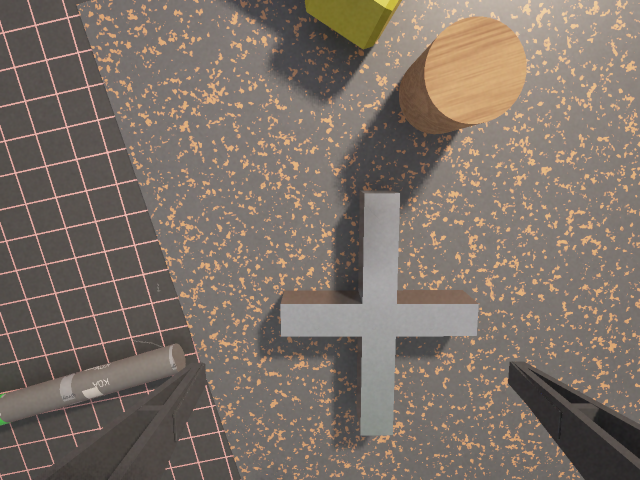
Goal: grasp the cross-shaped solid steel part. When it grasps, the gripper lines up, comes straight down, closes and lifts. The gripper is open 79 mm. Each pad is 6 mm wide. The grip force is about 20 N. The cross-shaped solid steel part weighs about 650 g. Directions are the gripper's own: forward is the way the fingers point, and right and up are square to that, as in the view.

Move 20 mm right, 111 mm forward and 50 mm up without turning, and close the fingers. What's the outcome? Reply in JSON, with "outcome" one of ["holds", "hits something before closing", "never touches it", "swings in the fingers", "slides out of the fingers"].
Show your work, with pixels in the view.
Open fingertips: [298, 172] and [457, 172]
Their height above the table: 12 mm
Way in: clear.
Between the pads: nothing. They close 6 mm to the side of it.
Answer: {"outcome": "never touches it"}
